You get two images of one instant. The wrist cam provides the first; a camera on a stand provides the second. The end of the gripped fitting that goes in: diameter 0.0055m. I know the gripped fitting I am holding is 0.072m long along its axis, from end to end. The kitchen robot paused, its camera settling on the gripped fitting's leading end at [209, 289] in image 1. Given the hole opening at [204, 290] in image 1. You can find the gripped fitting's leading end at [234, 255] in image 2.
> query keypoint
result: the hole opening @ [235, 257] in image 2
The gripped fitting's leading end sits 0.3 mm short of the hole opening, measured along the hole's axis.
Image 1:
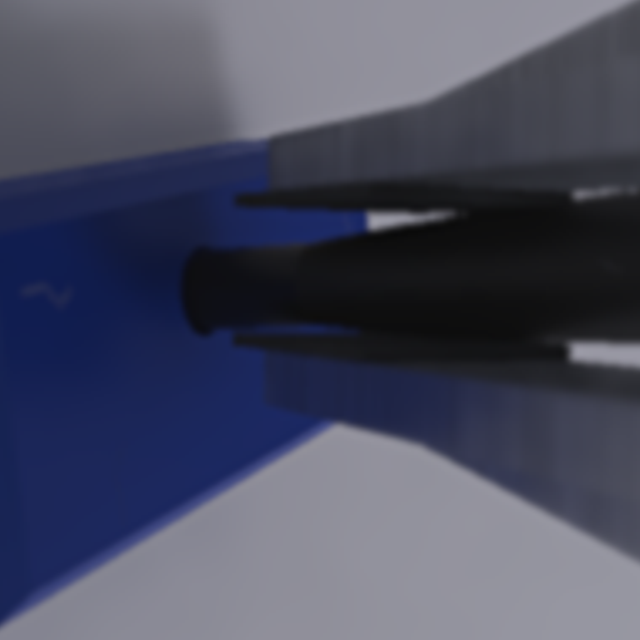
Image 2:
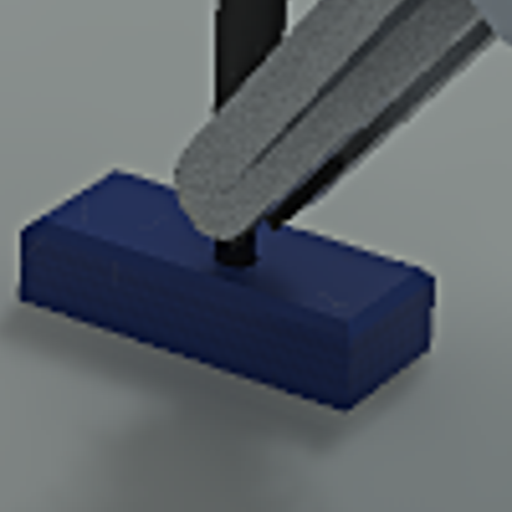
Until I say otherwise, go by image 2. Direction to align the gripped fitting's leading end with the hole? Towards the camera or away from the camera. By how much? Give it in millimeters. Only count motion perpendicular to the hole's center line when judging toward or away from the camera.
Towards, 0.1 mm
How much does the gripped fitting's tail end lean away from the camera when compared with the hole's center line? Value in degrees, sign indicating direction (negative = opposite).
-2.8
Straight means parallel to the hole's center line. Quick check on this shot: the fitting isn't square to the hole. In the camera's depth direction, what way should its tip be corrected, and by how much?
Toward the camera, 2.8°
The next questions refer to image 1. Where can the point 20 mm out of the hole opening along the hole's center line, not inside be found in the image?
[489, 287]
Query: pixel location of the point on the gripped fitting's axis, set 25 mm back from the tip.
[569, 270]
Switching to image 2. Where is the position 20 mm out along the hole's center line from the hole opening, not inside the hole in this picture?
[244, 123]
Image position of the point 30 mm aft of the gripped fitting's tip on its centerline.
[248, 58]
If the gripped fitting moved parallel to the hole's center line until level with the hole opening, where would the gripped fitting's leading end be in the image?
[234, 257]
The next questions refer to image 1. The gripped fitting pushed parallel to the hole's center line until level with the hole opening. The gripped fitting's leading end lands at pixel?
[205, 289]
